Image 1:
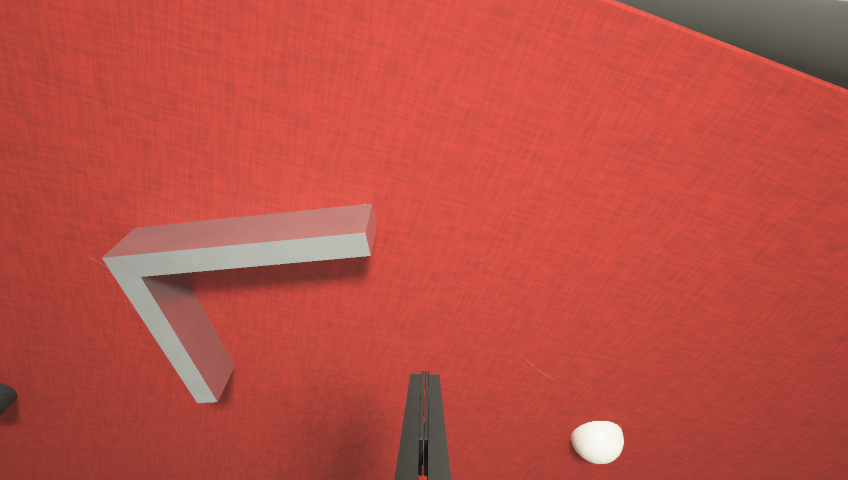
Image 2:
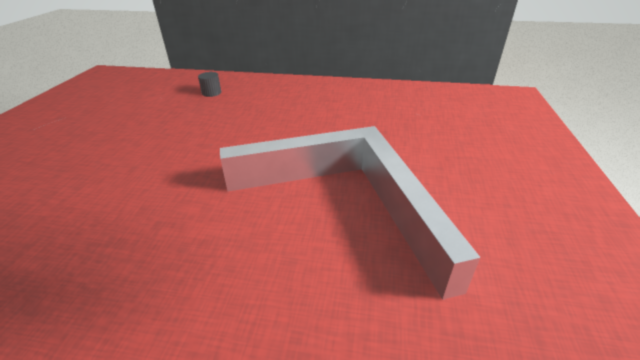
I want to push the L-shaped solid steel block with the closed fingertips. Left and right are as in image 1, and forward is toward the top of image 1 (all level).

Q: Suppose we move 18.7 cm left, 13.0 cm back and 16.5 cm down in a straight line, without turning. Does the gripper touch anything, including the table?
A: Yes.
